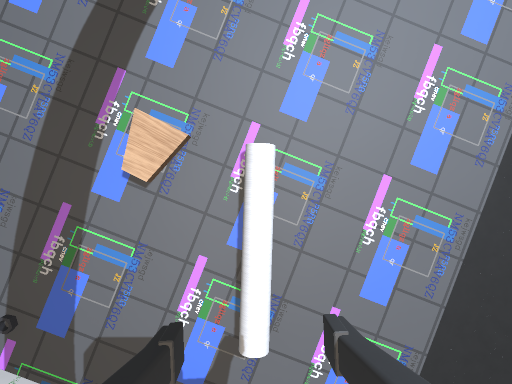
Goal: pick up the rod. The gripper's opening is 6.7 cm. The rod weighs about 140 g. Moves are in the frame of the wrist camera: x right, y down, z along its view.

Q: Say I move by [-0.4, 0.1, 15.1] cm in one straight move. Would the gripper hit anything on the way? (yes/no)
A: no
